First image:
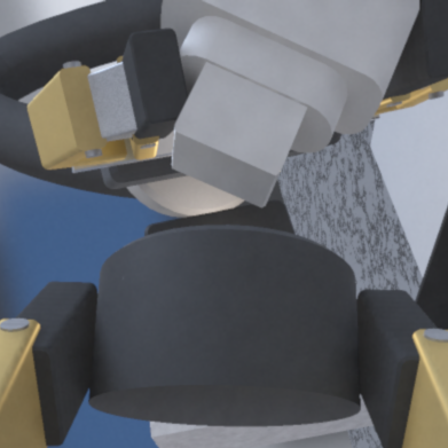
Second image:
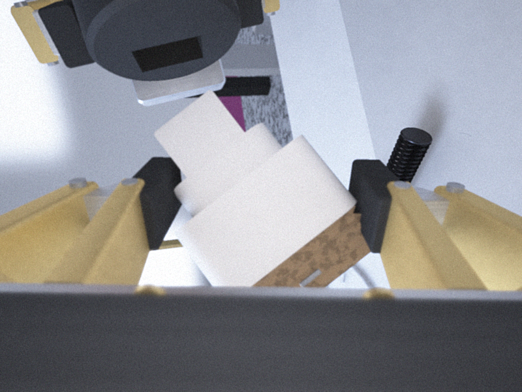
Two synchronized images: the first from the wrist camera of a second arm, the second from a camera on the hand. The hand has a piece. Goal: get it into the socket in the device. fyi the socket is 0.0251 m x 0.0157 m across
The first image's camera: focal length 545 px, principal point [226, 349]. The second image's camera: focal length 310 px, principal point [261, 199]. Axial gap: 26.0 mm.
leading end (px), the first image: [221, 171]
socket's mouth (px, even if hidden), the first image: [222, 269]
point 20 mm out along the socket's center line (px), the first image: [224, 184]
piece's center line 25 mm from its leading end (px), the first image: [259, 88]
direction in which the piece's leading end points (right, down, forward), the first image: [-0.36, 0.89, -0.27]
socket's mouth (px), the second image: [170, 54]
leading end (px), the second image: [186, 116]
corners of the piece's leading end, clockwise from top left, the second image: [154, 132], [209, 89], [215, 102], [167, 140]
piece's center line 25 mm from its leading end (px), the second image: [228, 171]
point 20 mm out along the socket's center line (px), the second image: [185, 104]
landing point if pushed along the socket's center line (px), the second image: [165, 49]
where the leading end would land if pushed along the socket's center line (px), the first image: [217, 277]

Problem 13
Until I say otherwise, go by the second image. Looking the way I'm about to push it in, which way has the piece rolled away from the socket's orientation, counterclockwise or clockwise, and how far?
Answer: Counterclockwise, 8°.

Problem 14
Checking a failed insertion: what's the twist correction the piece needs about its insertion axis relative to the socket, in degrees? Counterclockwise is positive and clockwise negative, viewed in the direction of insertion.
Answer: -8°

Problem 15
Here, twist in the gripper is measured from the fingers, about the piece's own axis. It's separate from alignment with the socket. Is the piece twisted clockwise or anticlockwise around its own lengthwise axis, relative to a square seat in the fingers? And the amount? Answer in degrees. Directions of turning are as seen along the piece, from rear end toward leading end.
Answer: 1° clockwise

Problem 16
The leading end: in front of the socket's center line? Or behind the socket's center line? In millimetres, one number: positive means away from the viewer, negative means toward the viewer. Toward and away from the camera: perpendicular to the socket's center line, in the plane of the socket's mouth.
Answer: -4.4

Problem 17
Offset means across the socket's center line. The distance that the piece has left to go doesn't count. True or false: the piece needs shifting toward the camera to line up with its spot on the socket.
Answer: False
